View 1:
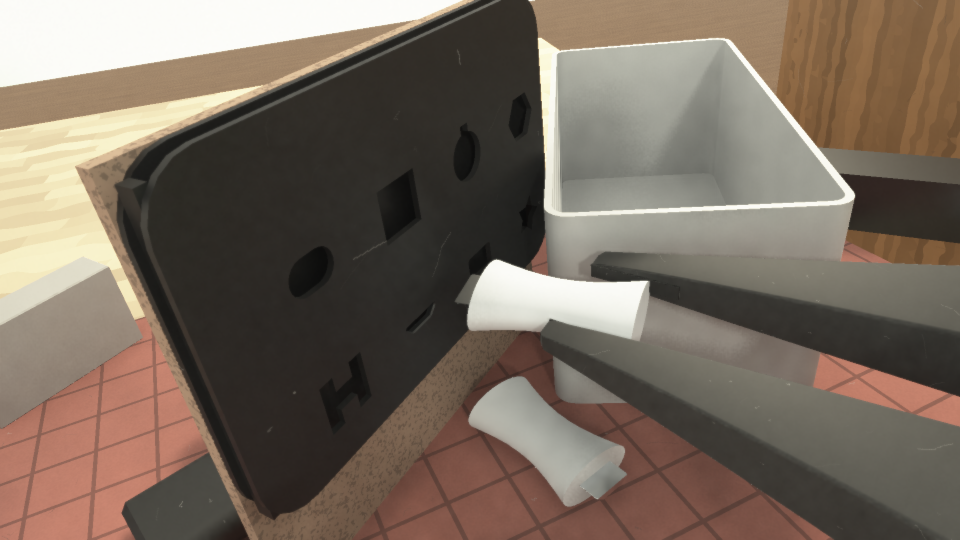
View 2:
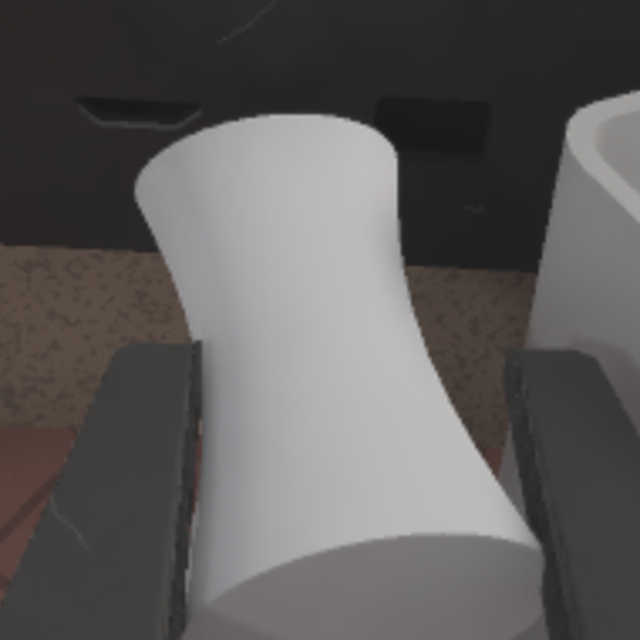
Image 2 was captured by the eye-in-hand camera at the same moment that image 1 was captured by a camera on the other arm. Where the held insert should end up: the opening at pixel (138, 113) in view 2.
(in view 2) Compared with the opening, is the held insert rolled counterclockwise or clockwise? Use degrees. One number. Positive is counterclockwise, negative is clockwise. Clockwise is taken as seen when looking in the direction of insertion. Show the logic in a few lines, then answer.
Across its tip, its midline runs from (199, 139) to (314, 126)
Matched to the opening, that would run from (200, 135) to (313, 130)
So it's rolled about 5° counterclockwise
Answer: 5

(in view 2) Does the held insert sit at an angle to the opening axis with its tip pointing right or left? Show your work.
Tip at (257, 132)
50 mm back along its center line: (361, 565)
If it were straight, that would be at (265, 562)
The difference has a component of 96.9 px right
At about 13.33 px/mm, that's 96.9 / 13.33 = 7.3 mm
Its back end leans asin(7.3 / 50) = 8° that way, so its tip points left
Answer: Left

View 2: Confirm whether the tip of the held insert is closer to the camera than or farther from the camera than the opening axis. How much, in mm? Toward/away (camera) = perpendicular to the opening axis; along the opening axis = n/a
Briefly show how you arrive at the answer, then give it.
View 2: tip at (257, 132), opening at (138, 113)
View 1: tip at (463, 290), opening at (421, 319)
Let g be the gap along the axis, d the offset away from view 2's camera, and s the offset to the right in view 2
s ≈ 13.7 mm
In view 2 it looks 0.7 mm out along the axis: 0.6 g + 0.8 d - 0.06 s = 0.7
In view 1 it looks 9.8 mm out along the axis: 0.84 g + 0.38 d + 0.38 s = 9.8
Solving: g = 7.0 mm, d = -3.3 mm
Answer: 3.3 mm closer

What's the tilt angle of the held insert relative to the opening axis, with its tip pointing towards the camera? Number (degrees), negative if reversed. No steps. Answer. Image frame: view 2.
1

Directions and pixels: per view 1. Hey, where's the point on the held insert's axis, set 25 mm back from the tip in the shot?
(541, 303)

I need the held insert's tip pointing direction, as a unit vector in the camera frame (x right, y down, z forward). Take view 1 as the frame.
[-0.92, -0.13, 0.37]

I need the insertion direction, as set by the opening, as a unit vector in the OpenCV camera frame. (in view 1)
[-0.85, -0.20, 0.48]

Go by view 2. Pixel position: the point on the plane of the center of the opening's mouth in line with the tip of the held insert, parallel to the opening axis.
(256, 94)

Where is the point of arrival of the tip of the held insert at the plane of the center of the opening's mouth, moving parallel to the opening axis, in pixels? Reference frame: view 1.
(444, 286)

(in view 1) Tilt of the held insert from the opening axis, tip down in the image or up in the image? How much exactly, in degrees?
5° down

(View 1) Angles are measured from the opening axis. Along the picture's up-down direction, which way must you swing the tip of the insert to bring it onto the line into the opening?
Upward
